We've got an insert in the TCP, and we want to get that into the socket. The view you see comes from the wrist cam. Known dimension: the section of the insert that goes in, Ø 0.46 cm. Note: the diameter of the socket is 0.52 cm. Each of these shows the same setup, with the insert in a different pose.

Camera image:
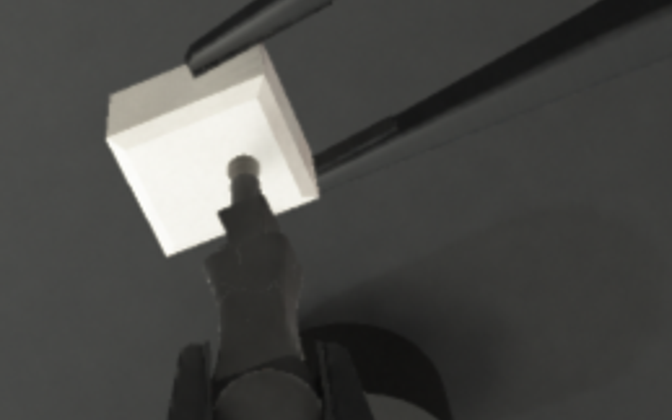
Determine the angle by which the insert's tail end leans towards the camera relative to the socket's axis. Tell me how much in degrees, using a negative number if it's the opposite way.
0.0

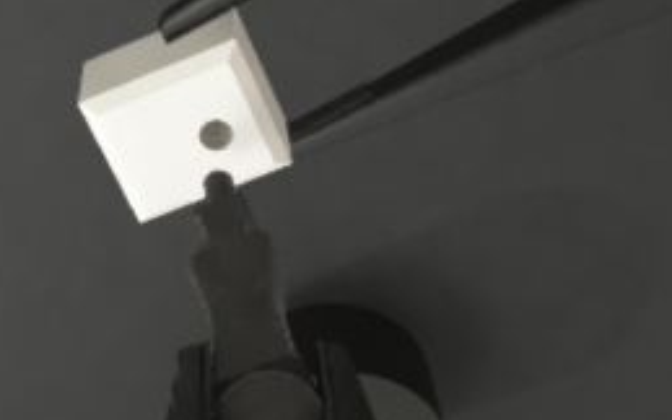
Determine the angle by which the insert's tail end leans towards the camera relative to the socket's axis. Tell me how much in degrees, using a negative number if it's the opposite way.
-1.1

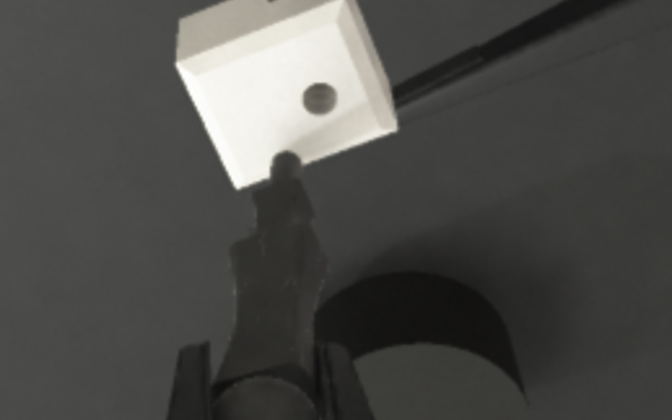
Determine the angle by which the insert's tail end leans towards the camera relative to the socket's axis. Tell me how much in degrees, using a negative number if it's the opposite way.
-2.7

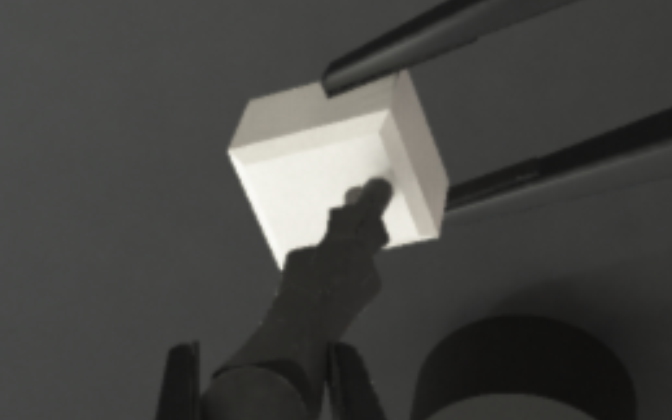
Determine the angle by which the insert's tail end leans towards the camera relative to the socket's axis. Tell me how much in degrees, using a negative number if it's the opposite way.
2.4

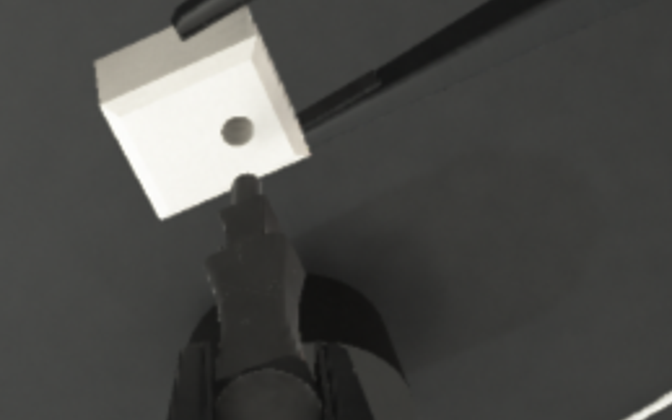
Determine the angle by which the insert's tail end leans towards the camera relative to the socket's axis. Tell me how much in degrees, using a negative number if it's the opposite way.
3.4

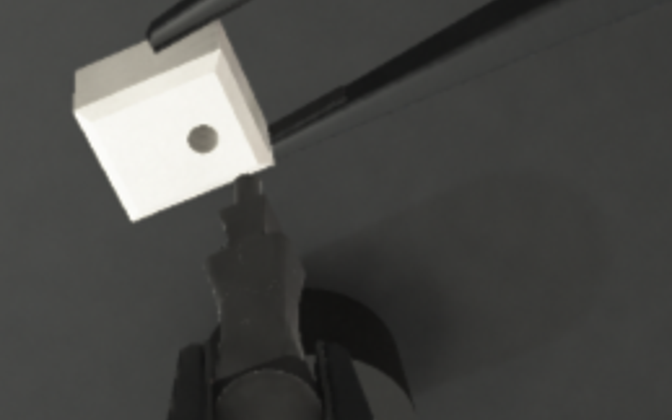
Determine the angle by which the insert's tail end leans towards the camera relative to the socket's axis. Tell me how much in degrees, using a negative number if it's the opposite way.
1.1

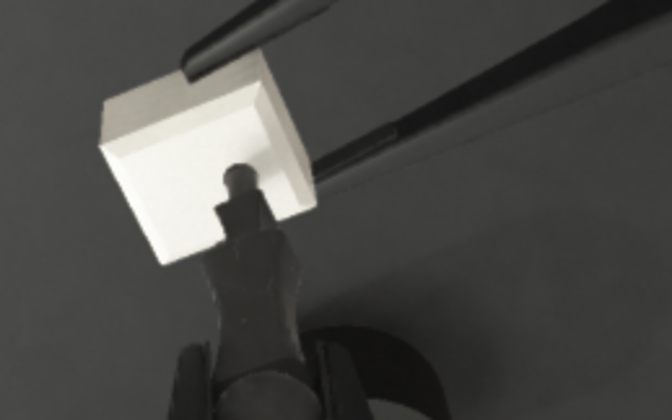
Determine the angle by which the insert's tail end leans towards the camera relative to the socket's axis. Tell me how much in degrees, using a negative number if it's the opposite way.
-1.2

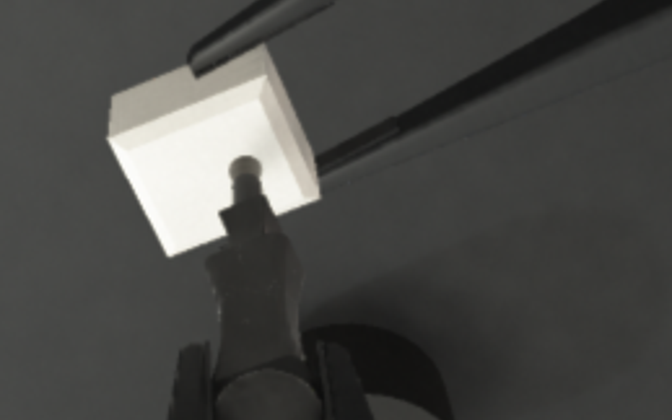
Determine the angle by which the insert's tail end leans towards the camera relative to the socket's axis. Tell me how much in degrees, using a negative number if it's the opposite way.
0.0
